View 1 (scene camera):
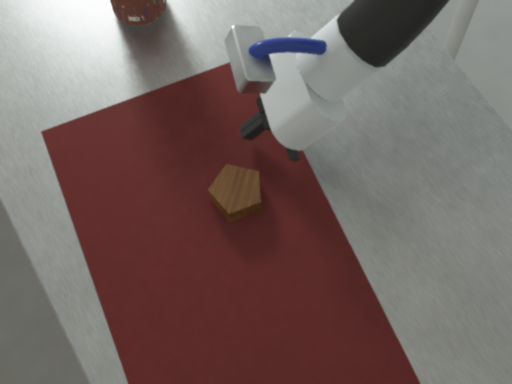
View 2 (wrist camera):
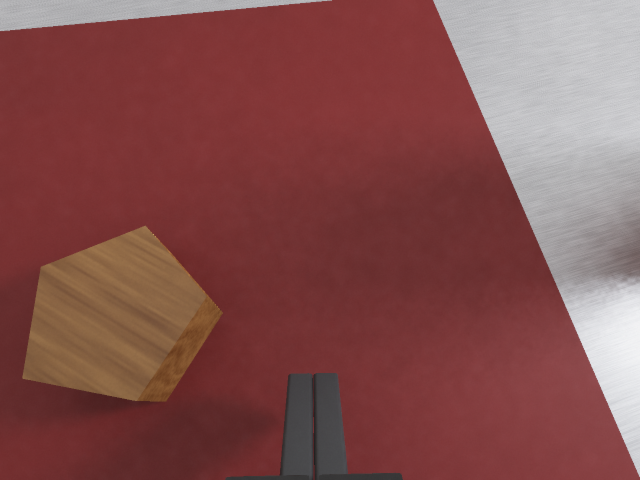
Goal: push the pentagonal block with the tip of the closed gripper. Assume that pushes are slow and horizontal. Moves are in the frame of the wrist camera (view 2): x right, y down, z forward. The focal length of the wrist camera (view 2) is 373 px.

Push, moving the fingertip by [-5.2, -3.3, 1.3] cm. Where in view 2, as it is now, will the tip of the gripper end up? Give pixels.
[167, 283]

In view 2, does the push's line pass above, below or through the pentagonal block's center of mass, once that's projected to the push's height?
Above it

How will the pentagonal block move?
It slides, and turns counterclockwise by about 30° (seen from above).
